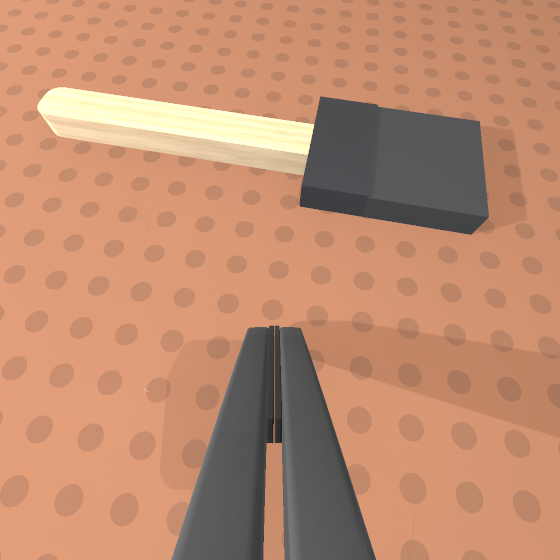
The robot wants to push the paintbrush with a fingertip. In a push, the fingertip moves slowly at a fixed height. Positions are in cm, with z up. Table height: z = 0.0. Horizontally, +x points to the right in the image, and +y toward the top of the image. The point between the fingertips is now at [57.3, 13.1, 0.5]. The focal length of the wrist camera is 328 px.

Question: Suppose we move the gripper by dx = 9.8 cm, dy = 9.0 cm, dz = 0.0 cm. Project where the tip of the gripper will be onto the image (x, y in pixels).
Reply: [491, 142]

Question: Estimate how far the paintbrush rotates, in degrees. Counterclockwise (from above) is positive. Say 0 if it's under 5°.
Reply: 23
